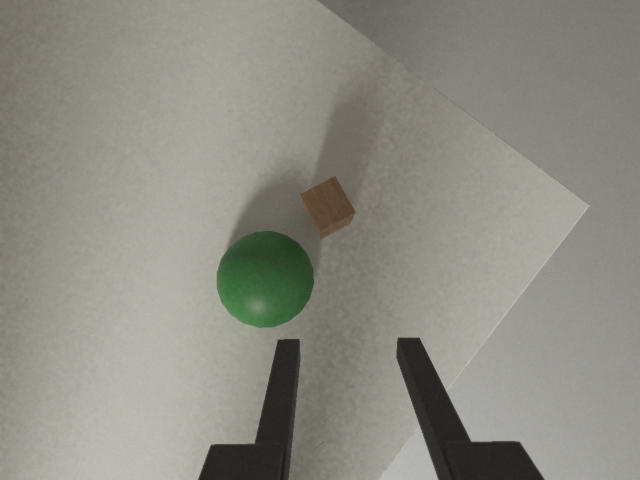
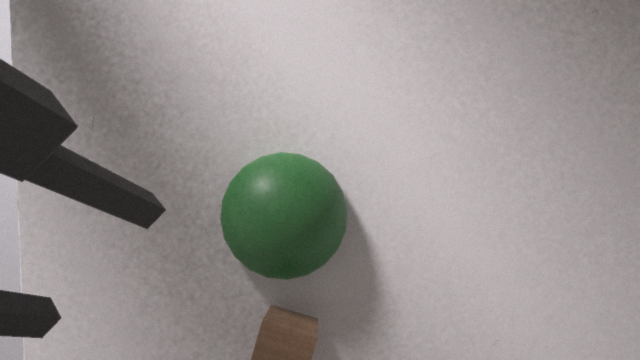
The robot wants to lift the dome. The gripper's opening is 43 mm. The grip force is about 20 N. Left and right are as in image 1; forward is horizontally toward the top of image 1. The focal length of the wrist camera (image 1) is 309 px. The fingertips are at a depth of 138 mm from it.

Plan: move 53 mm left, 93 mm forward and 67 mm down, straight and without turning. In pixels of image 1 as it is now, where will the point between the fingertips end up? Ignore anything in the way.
[264, 189]

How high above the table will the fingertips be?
24 mm

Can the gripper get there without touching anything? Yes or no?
No

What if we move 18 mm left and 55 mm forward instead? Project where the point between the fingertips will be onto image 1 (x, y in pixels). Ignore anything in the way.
[307, 225]

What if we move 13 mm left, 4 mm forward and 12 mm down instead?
[320, 334]

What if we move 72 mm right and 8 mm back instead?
[512, 365]

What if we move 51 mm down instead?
[341, 329]
